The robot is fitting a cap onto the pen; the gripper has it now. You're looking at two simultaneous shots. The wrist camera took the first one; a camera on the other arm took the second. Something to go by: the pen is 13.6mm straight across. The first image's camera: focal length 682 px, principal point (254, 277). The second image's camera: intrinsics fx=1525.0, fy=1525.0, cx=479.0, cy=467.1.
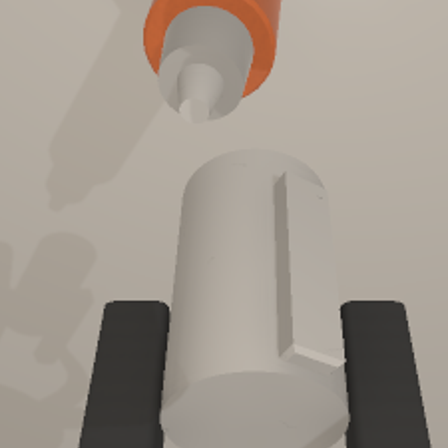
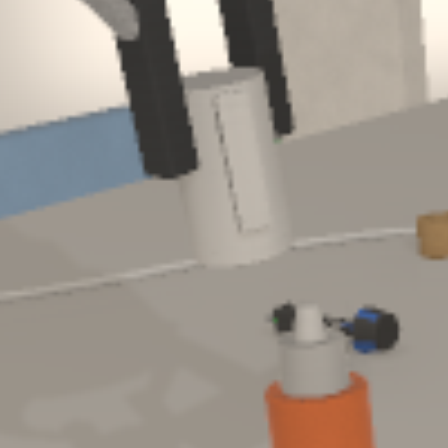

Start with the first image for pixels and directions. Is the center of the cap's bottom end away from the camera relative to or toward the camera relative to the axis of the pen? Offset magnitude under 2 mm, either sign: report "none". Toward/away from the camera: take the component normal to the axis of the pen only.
Away
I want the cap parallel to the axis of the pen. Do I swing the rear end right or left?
Left
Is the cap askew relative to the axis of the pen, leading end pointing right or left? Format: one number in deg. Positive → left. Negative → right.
+4
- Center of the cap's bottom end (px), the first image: (254, 204)
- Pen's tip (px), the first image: (194, 111)
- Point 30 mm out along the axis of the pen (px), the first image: (156, 274)
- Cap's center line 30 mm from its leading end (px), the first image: (254, 408)
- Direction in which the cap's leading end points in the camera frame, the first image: [0.00, -0.75, 0.66]
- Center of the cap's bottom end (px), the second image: (244, 251)
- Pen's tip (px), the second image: (306, 304)
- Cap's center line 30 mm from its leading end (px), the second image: (212, 88)
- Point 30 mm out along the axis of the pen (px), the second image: (288, 146)
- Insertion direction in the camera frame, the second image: [0.07, 0.93, 0.37]
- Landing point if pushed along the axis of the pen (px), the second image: (252, 314)
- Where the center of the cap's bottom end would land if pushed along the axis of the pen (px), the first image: (261, 147)
